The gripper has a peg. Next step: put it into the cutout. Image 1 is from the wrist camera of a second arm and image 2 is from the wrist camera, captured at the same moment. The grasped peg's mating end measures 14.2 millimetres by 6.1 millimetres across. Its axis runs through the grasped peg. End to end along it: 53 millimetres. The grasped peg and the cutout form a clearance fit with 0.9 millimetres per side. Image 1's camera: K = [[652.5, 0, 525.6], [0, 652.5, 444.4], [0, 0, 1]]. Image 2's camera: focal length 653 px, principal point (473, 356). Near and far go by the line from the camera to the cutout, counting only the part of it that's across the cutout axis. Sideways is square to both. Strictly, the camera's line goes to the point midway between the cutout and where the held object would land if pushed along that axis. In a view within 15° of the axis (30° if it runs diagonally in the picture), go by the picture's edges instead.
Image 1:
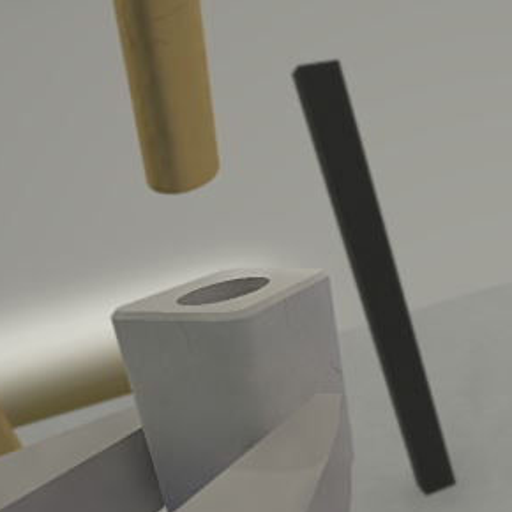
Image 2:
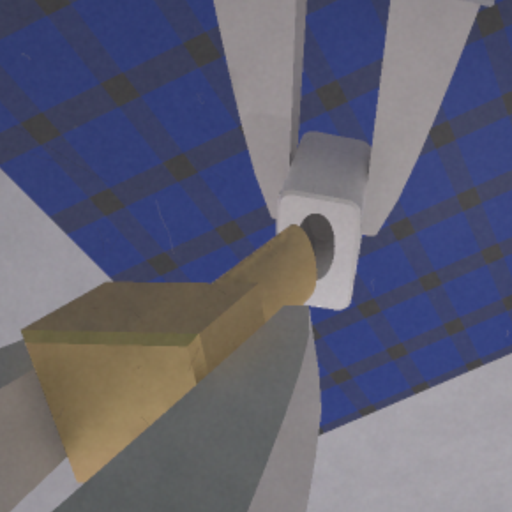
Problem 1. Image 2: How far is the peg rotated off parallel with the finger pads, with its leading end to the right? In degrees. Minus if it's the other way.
0
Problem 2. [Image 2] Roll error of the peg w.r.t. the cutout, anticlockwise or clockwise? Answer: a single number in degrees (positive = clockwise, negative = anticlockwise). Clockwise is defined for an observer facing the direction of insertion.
-15
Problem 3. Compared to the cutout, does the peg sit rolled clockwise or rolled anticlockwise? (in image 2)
Anticlockwise
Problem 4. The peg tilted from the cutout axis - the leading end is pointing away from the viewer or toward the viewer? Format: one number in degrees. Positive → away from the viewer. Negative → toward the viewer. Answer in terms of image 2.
10
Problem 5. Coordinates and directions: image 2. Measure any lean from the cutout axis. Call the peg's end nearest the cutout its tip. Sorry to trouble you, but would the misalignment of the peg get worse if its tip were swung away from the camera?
Yes
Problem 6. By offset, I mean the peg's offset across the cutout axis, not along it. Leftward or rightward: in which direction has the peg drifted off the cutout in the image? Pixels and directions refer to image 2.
Leftward
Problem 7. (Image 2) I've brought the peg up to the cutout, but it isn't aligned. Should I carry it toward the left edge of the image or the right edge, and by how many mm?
The right edge, 2 mm
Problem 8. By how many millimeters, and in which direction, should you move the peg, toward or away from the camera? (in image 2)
5 mm away from the camera
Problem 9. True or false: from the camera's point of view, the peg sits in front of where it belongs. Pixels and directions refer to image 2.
True
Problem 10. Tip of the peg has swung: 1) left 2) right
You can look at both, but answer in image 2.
2
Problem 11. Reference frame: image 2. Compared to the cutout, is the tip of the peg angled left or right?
Right.
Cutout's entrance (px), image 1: (226, 290)
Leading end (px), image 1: (184, 171)
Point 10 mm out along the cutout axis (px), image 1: (207, 202)
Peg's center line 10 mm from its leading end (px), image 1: (168, 63)
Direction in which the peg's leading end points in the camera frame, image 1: [-0.17, 0.77, 0.61]
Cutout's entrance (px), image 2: (315, 248)
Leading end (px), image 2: (299, 262)
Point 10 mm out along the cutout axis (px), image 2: (307, 275)
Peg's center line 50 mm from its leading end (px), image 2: (144, 404)
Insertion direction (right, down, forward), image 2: [-0.04, -0.65, 0.76]
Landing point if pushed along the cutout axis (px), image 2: (310, 225)
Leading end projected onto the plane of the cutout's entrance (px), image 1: (213, 299)
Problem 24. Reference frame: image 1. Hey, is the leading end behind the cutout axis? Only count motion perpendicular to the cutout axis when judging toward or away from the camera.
No
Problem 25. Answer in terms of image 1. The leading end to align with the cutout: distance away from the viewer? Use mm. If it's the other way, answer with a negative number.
5
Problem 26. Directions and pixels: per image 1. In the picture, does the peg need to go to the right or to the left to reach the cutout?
It needs to go to the right.
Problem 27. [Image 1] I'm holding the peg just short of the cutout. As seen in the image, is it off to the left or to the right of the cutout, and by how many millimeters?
To the left, 2 mm
